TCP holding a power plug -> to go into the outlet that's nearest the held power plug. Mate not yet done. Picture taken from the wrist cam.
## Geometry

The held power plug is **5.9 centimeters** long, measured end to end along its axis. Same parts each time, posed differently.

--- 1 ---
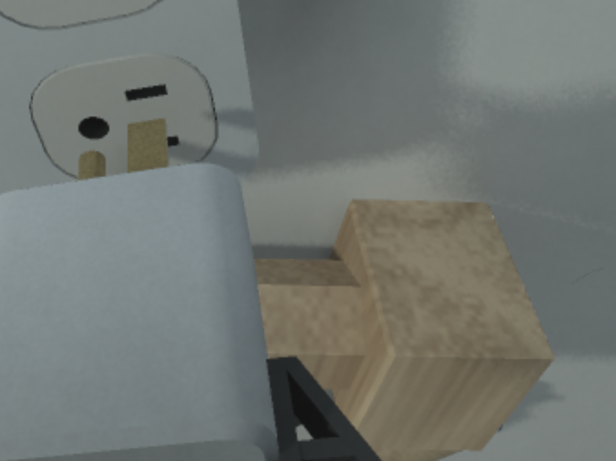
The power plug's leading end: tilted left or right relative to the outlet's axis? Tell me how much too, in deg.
0°
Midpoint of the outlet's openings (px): (125, 123)

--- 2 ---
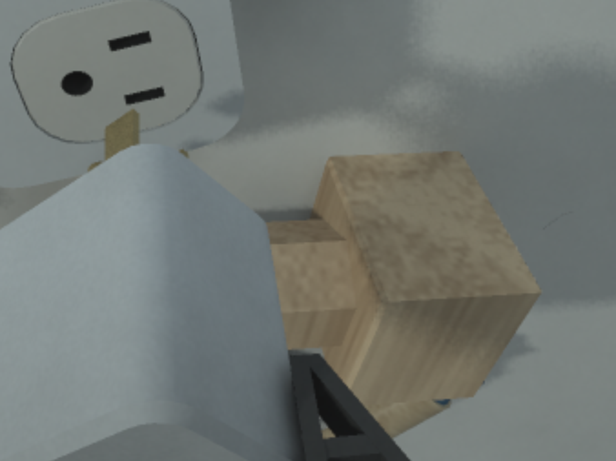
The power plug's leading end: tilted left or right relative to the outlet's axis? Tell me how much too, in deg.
Right, 6°
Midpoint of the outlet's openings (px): (109, 76)

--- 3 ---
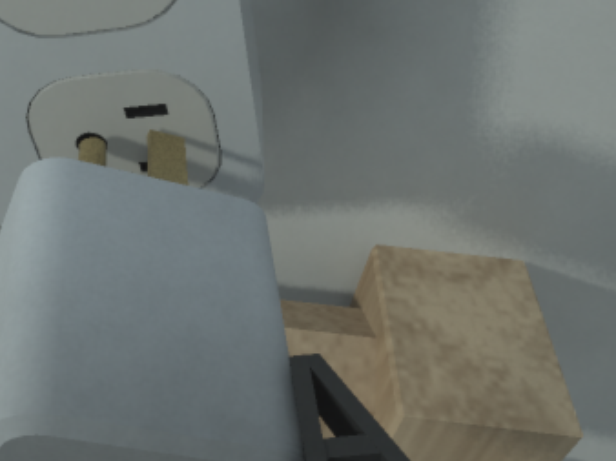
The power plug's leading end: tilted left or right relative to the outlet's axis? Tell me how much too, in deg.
Left, 6°
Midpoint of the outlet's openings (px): (124, 141)

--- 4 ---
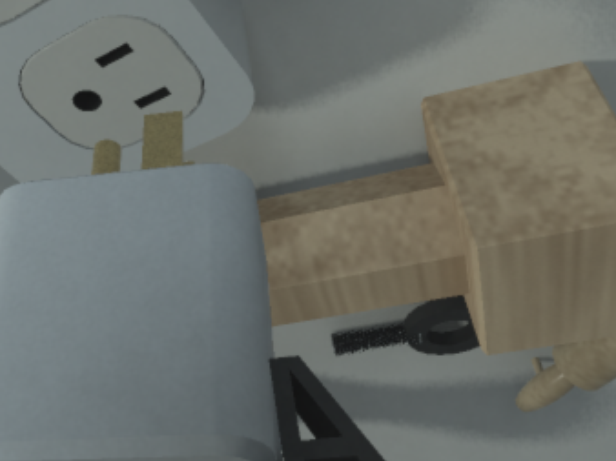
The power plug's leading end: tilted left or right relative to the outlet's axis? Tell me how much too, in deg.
Right, 2°
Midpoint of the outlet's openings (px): (111, 88)

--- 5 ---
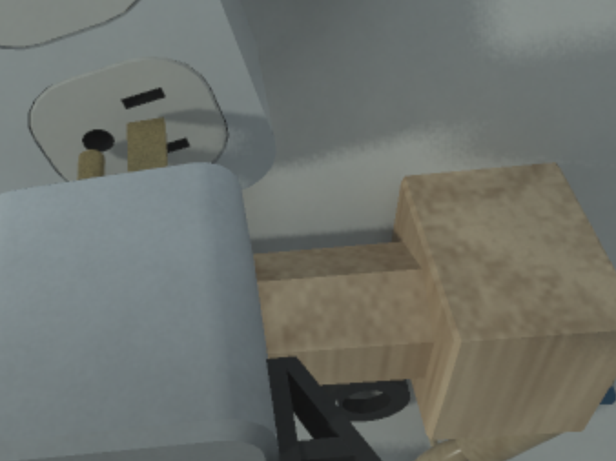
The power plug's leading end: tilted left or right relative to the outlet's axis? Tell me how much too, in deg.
0°
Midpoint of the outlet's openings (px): (129, 131)

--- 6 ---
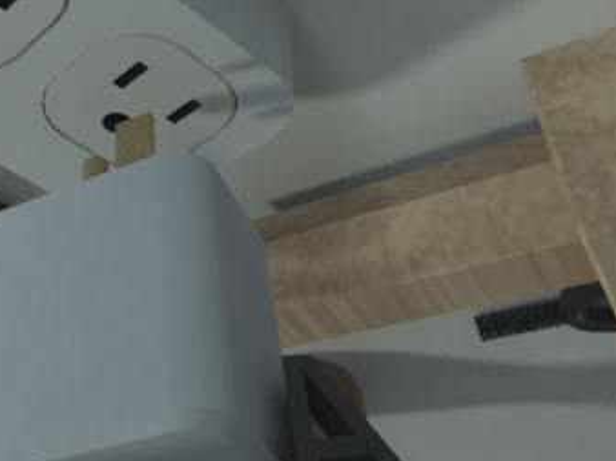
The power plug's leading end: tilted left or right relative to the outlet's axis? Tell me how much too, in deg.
Left, 5°
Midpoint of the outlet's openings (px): (138, 107)

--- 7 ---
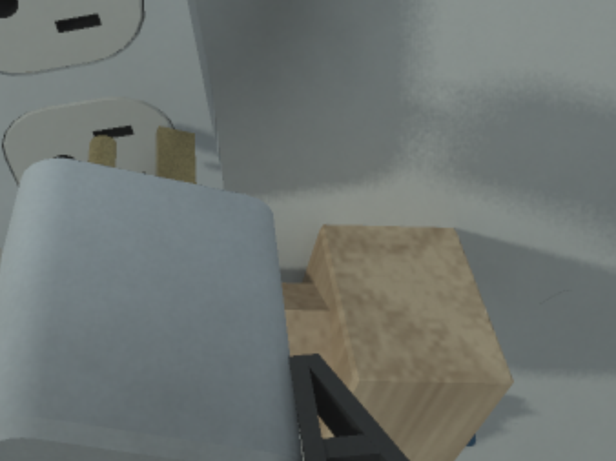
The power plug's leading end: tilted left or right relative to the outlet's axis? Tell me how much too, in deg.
Right, 2°
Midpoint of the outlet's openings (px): (94, 160)

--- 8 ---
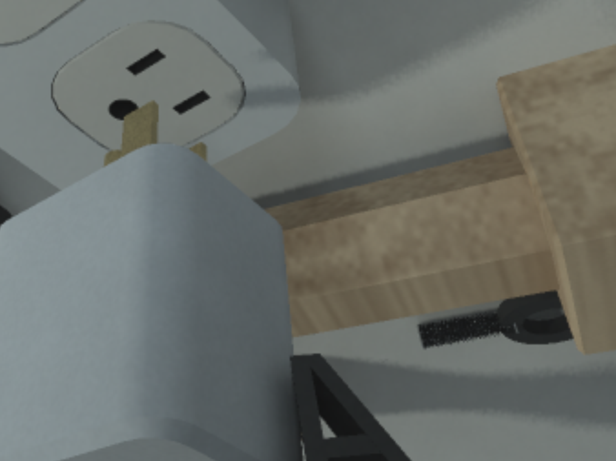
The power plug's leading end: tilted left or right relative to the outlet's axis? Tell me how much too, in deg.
0°
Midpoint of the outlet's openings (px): (147, 95)
